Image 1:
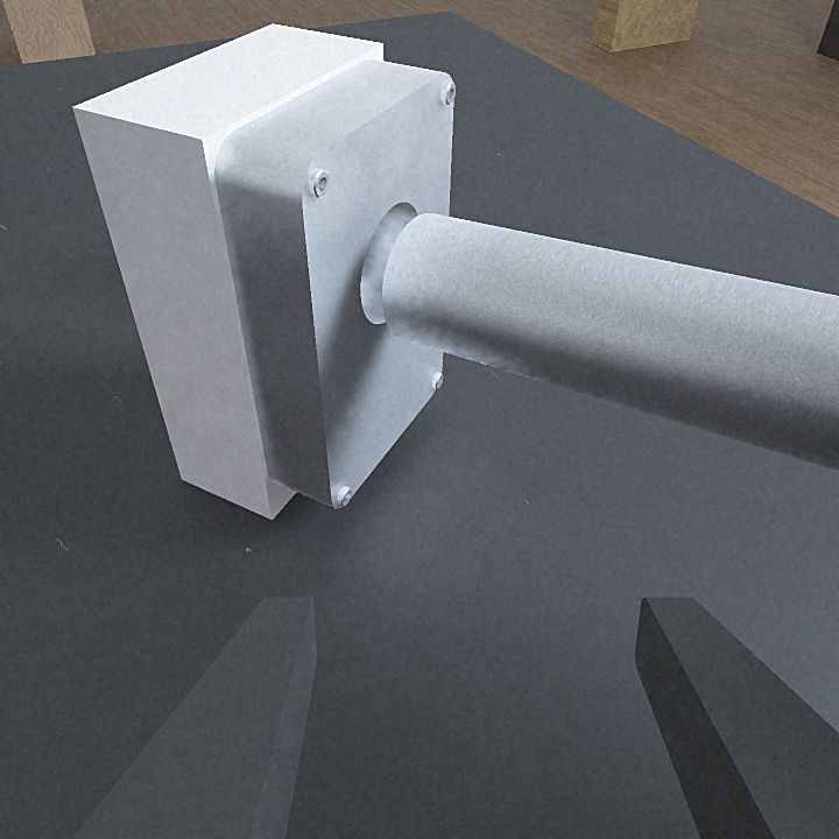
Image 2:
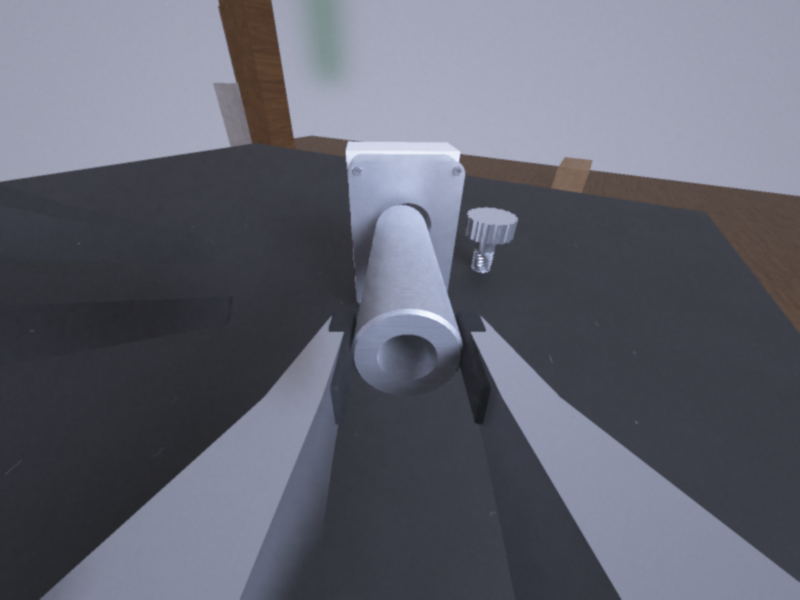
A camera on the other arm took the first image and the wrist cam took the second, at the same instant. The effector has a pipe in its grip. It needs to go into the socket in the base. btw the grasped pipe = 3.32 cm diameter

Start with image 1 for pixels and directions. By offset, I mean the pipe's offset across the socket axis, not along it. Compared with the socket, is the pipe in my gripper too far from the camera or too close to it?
It's too close to the camera.
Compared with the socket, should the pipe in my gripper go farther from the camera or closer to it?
It should go farther from the camera.
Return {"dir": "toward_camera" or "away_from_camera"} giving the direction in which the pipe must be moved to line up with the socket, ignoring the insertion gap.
{"dir": "away_from_camera"}
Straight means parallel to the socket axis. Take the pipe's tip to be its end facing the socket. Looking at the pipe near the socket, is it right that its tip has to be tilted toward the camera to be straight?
Yes
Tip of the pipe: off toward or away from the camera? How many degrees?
Away, 8°
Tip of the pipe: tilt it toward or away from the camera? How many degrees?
Toward, 8°
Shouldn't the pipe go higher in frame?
Yes
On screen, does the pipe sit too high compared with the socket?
No
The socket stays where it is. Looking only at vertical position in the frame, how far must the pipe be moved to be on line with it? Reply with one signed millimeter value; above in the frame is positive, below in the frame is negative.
+1 mm
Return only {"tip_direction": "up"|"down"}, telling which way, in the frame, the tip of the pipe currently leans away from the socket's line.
{"tip_direction": "down"}
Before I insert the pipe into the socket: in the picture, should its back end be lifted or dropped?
Dropped
